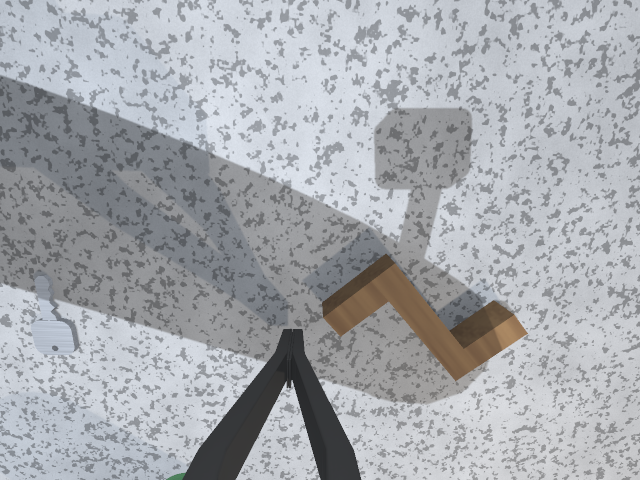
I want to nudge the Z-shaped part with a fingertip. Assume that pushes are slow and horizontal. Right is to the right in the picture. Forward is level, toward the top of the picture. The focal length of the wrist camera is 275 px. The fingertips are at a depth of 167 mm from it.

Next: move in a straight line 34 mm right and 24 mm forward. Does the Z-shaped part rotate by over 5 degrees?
Yes.

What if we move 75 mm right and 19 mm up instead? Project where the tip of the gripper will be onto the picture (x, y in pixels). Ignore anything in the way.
(428, 360)

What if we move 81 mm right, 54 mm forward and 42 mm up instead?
(475, 284)

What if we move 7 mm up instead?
(291, 349)

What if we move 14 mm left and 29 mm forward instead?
(267, 298)

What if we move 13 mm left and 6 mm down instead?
(271, 336)
